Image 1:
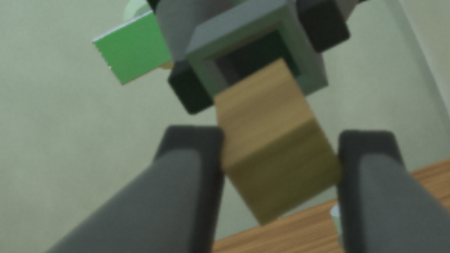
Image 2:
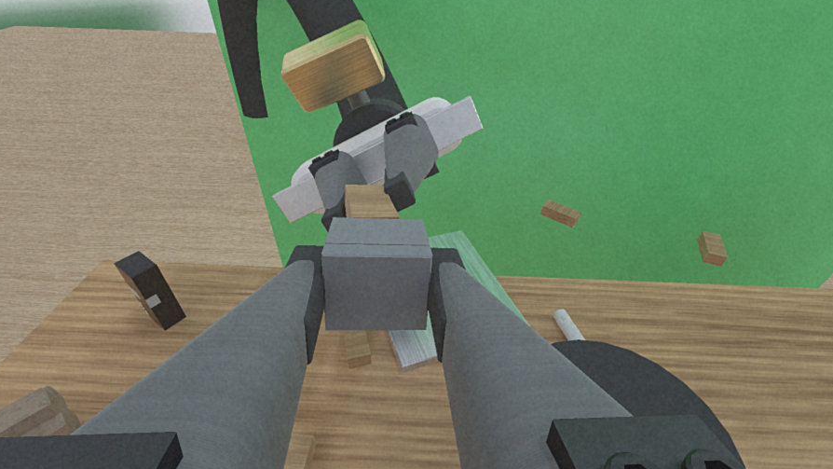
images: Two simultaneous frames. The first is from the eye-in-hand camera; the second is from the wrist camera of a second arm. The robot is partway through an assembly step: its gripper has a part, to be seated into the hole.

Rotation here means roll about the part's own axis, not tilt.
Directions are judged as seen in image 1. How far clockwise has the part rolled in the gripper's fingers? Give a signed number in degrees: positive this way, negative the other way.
-31
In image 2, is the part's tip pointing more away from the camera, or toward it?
toward
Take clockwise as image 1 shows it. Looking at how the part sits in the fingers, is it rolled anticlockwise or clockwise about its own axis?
anticlockwise
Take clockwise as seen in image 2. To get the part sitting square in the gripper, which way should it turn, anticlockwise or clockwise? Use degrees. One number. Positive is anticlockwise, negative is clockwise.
31
